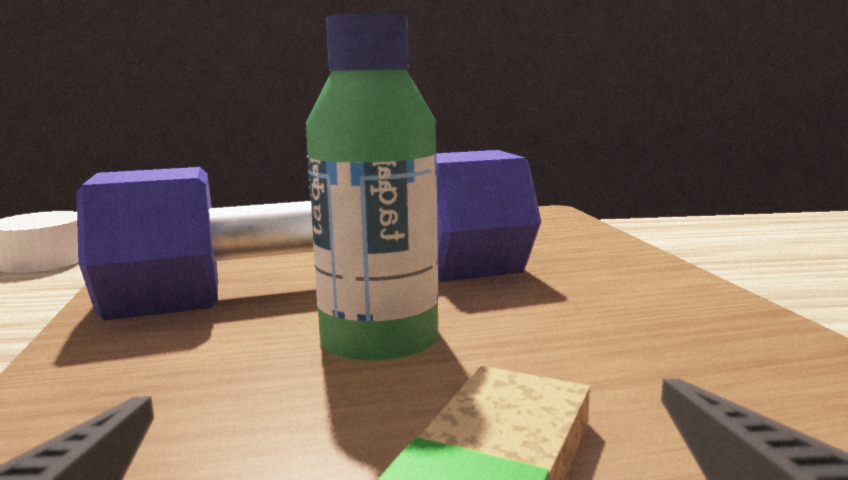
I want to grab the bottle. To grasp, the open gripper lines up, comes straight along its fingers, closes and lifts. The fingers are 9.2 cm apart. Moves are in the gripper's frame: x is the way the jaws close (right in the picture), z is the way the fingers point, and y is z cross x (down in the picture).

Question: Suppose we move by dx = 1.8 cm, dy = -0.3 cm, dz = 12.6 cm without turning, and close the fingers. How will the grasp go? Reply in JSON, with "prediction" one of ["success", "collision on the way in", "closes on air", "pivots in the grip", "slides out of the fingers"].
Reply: {"prediction": "collision on the way in"}

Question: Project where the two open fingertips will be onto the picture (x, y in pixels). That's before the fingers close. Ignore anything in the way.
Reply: [327, 225] and [577, 218]

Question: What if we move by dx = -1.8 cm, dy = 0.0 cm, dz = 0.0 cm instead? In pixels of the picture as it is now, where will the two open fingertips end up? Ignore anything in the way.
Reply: [51, 410] and [565, 393]

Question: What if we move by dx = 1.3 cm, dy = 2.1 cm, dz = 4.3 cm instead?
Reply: [280, 395] and [642, 383]

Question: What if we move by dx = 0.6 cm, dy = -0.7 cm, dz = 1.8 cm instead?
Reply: [209, 330] and [659, 317]

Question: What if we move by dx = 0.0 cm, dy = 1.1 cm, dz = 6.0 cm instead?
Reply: [239, 332] and [574, 322]

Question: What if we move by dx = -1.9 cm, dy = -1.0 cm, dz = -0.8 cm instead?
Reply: [7, 379] and [571, 360]

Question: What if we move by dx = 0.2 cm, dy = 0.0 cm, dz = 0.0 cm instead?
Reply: [161, 406] and [670, 389]

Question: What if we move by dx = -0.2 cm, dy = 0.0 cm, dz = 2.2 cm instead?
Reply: [181, 354] and [611, 341]
